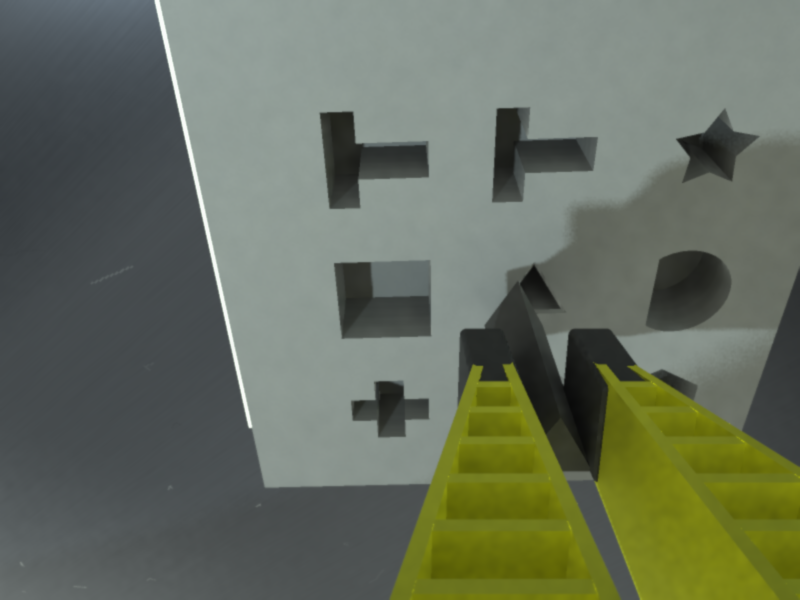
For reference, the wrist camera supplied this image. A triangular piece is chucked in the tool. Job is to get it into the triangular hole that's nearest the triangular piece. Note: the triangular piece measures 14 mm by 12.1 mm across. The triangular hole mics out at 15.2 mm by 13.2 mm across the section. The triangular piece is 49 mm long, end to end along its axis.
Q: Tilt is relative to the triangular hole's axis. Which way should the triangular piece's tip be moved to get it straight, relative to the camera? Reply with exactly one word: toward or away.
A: toward

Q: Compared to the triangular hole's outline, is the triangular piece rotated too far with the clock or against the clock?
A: with

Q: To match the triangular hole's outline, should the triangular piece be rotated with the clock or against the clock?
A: against

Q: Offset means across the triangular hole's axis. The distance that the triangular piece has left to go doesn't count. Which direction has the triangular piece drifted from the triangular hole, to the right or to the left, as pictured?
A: It has drifted to the left.

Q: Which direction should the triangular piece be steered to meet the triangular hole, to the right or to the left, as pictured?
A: It should be steered to the right.

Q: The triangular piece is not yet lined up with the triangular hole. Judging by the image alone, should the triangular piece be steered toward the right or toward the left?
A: Toward the right
